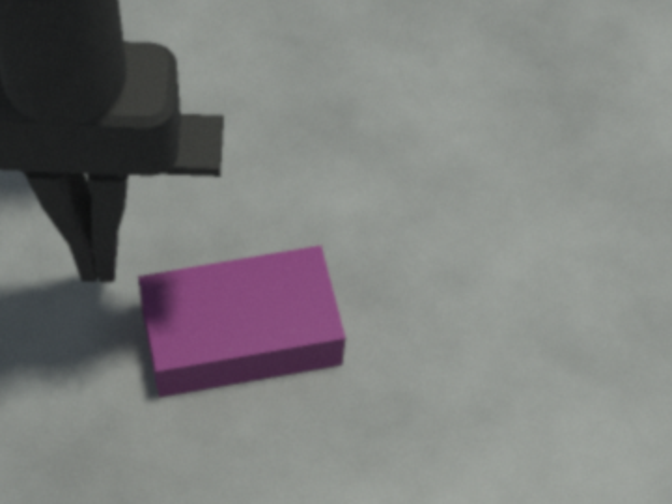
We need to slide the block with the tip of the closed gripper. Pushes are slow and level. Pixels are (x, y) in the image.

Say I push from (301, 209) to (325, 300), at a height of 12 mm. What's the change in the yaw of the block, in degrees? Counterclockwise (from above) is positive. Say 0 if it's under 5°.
-31
